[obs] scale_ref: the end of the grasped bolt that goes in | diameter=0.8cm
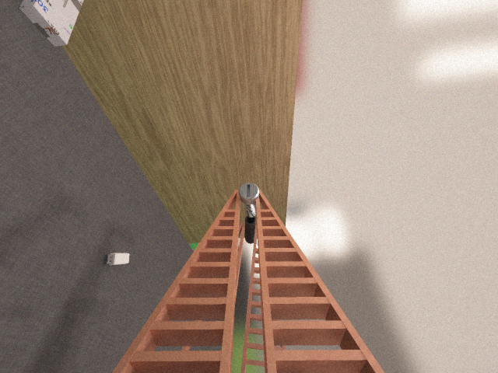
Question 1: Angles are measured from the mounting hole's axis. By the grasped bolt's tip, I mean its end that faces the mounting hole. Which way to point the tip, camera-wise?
Toward the camera.
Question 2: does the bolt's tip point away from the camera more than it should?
yes
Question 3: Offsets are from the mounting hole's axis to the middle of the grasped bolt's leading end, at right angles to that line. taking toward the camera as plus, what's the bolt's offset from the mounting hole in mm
+7.2 mm
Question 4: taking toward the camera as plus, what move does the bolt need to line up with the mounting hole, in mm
-7.2 mm
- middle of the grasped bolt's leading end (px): (251,213)
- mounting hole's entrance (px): (250,219)
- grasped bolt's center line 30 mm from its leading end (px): (249,197)
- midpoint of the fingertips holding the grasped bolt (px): (247,193)
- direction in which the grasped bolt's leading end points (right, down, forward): [0.06, 0.53, 0.85]
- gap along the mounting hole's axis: 26.4 mm
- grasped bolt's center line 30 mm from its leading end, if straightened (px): (251,195)
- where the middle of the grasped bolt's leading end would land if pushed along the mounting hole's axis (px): (251,226)
